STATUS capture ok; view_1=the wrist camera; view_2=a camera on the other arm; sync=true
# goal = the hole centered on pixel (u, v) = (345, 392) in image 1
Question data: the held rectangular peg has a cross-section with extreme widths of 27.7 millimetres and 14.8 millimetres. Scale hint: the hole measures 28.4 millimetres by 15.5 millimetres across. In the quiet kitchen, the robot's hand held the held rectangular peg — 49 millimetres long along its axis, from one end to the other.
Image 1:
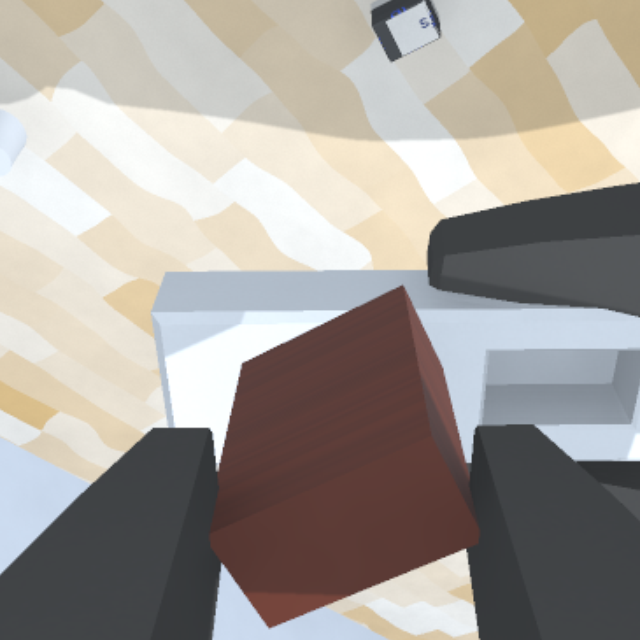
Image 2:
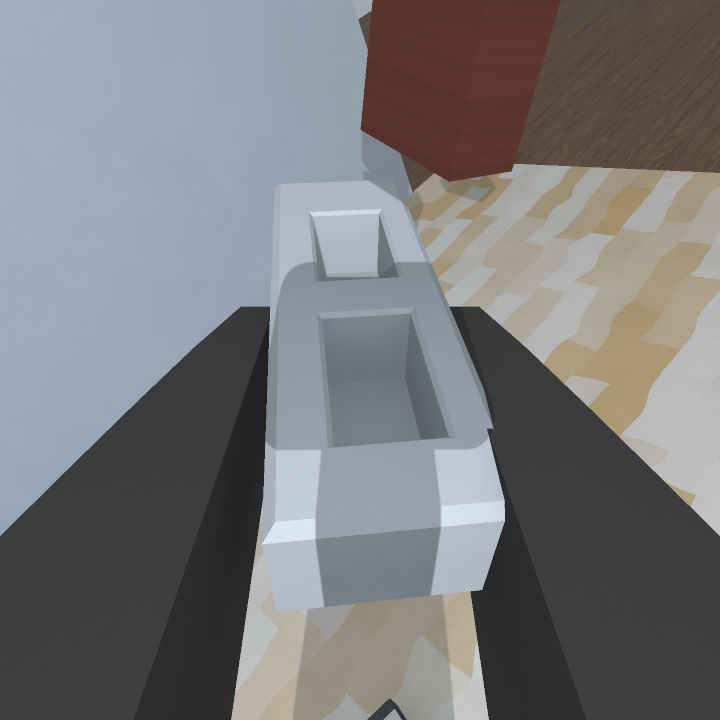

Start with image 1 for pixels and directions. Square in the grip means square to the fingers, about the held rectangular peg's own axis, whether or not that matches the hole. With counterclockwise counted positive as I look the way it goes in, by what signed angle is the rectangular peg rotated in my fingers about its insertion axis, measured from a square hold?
26°
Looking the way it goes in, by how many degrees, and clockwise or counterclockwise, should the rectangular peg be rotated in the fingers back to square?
It should be rotated 26° clockwise back to square.
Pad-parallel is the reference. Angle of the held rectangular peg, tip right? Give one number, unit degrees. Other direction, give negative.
0
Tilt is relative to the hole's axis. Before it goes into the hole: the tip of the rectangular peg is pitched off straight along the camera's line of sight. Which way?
Away from the lens
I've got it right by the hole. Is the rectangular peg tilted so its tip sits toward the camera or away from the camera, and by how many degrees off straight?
Tip away from the camera, 5°
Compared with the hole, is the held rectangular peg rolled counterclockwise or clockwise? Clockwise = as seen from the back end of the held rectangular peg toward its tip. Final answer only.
Counterclockwise
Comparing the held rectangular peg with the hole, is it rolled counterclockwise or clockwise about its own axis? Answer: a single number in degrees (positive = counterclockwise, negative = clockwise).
26
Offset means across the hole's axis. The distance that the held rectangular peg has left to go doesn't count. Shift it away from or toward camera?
Away
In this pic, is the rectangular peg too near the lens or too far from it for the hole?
Too near
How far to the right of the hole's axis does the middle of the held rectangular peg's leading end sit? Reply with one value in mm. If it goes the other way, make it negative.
0
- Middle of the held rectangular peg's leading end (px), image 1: [342, 365]
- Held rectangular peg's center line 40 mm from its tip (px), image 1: [344, 498]
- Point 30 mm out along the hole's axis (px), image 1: [346, 489]
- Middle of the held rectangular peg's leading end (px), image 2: [432, 149]
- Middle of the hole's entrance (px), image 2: [352, 241]
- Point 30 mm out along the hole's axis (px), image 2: [351, 83]
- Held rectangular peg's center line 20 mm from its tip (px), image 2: [454, 26]
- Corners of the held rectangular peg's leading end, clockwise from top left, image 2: [360, 129], [418, 124], [511, 171], [449, 181]
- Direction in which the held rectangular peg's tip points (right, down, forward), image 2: [-0.10, 0.76, 0.64]
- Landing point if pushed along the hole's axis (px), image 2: [424, 236]
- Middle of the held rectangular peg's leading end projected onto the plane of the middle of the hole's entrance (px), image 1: [342, 314]
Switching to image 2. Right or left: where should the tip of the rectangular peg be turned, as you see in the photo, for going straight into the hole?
right
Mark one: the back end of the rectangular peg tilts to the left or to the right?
right
